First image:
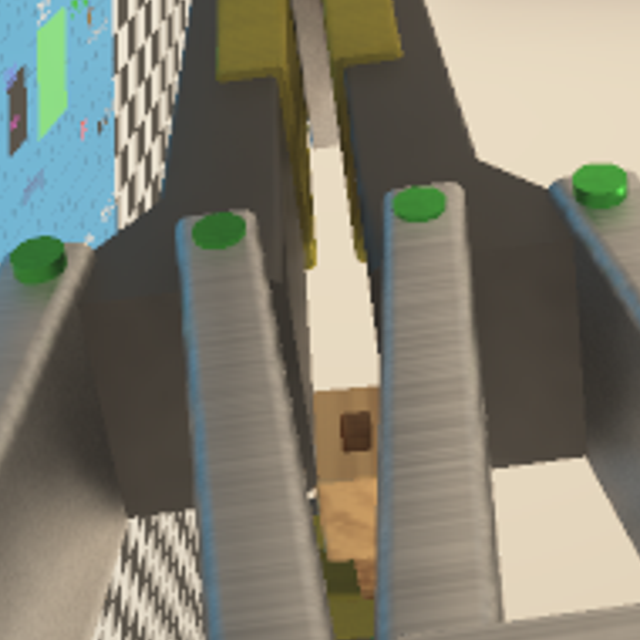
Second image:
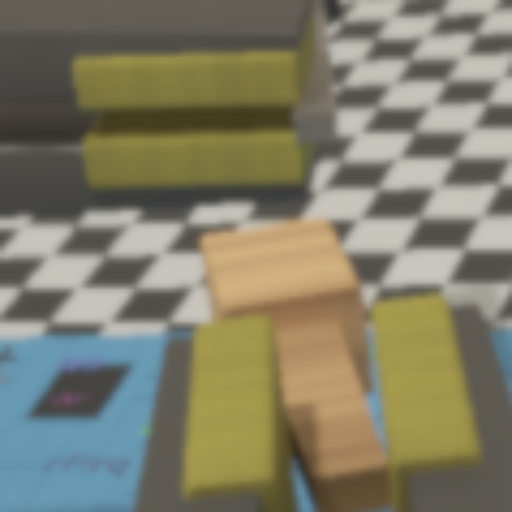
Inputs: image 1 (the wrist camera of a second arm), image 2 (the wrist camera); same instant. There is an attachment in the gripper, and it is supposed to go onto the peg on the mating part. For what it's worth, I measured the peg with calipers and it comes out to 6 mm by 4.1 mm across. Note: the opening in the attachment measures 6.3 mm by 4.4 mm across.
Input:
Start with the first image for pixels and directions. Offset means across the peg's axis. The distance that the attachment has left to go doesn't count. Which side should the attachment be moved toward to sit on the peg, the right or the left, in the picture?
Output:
right
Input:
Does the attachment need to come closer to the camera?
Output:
No.
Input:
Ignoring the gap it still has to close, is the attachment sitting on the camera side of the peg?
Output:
Yes
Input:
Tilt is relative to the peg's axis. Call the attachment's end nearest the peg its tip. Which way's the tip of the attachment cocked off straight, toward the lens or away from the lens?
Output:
Toward
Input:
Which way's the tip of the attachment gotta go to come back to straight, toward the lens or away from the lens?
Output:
Away
